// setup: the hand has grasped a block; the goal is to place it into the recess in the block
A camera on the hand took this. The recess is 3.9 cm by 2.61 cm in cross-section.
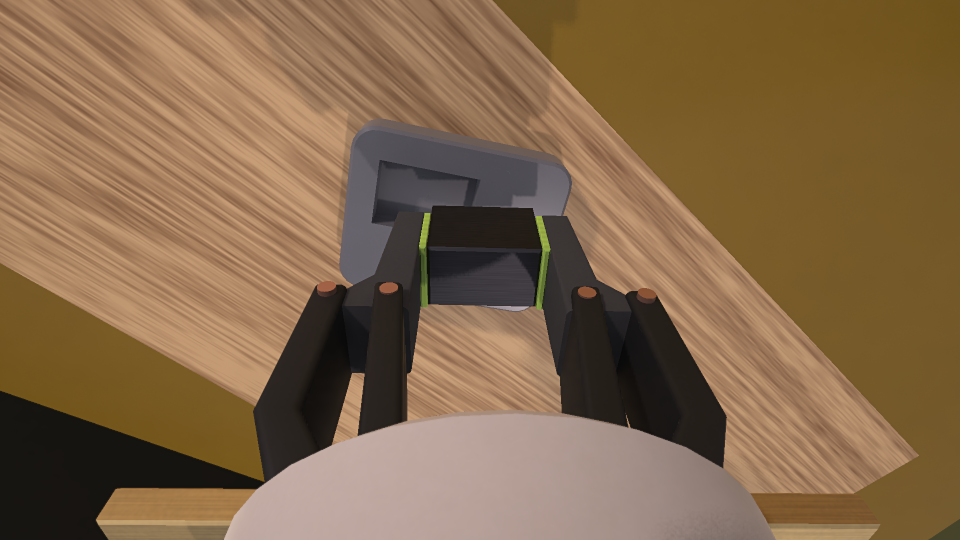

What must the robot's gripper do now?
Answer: Swing the block's tail end 6 degrees closer to the camera, pivoting on its leading end. Turn it 10 degrees clockwise, as seen from its tail end. Move the block 21 mm left and 3 mm closer to the camera. Then slide it straight in.

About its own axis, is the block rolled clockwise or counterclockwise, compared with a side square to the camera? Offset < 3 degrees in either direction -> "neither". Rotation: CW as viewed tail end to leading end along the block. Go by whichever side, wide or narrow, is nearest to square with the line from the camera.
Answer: Clockwise

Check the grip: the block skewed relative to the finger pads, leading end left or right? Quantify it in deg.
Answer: 0 degrees

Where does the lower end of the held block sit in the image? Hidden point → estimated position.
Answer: [481, 233]

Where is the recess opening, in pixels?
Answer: [425, 201]

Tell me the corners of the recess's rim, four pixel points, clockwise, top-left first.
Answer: [379, 159], [480, 179], [467, 240], [371, 223]

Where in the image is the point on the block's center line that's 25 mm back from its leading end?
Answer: [483, 271]

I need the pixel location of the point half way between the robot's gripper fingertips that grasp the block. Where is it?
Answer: [482, 243]

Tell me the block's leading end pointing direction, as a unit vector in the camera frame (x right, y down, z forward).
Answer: [-0.02, -0.55, 0.84]

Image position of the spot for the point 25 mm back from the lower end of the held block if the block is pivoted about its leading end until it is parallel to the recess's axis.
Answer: [485, 264]

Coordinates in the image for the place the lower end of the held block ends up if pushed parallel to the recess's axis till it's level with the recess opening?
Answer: [478, 210]
